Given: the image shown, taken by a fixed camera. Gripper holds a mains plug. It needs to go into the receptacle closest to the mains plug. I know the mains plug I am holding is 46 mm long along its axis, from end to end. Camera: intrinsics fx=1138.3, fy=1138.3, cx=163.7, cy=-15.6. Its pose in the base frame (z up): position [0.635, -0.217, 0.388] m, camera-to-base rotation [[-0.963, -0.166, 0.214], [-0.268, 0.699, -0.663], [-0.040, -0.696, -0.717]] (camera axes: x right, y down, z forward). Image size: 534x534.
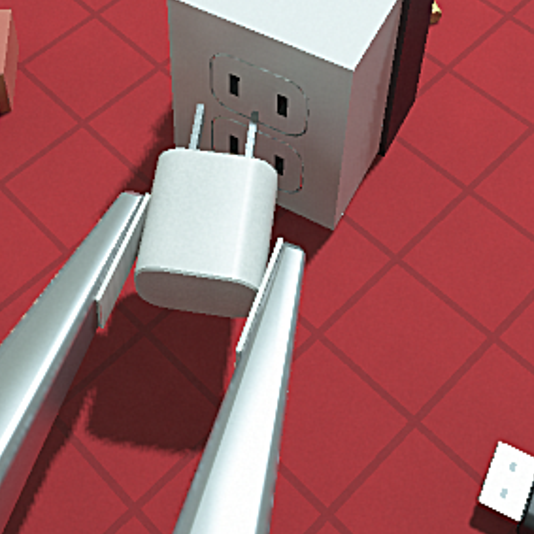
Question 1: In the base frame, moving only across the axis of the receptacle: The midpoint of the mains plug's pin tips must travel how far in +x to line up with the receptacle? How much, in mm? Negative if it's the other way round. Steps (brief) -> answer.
Move right ≈ 3.3 mm, along [-0.91, 0.25, -0.34]
Move away from the camera ≈ -3.5 mm, along [0.33, -0.09, -0.94]
x: 3.3 × -0.91 + -3.5 × 0.33 = -4.2 mm
Answer: -4.2
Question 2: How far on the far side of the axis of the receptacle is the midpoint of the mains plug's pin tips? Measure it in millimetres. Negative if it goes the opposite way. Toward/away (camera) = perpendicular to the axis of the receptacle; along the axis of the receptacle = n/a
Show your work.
Leading end at [228, 114], receptacle at [258, 95]
Gap along the axis ≈ 6.7 mm
Pushed straight in, it lands at [241, 94]
Its miss has a component of 8.3 px away from the camera
Scale that way ≈ 2.35 px/mm
Offset = 8.3 / 2.35 = 3.5 mm
Answer: 3.5
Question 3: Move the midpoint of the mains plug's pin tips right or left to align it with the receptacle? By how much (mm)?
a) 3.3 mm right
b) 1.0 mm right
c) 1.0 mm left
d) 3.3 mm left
a
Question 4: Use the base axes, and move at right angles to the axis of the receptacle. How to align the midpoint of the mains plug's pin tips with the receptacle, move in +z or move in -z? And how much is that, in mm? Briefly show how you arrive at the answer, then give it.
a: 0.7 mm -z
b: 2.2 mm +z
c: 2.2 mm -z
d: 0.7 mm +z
Move right ≈ 3.3 mm, along [-0.91, 0.25, -0.34]
Move away from the camera ≈ -3.5 mm, along [0.33, -0.09, -0.94]
z: 3.3 × -0.34 + -3.5 × -0.94 = 2.2 mm
Answer: b
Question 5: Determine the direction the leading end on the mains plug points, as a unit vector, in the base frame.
[0.09, -0.99, 0.08]
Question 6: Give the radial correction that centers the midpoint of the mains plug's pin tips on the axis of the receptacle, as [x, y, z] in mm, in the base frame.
[-4.2, 1.1, 2.2]
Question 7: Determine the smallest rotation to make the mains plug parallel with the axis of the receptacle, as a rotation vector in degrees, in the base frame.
[4, -1, -20]
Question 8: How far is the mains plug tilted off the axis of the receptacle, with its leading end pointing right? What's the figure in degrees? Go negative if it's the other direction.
-21
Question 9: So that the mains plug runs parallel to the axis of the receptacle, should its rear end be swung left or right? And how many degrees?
21° left
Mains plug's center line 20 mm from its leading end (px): [215, 188]
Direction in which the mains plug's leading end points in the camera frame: [0.18, -0.76, 0.62]
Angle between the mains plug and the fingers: 12°
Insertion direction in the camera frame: [0.51, -0.63, 0.58]
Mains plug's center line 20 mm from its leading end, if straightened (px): [185, 176]
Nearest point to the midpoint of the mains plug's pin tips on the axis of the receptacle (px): [244, 115]
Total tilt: 21°
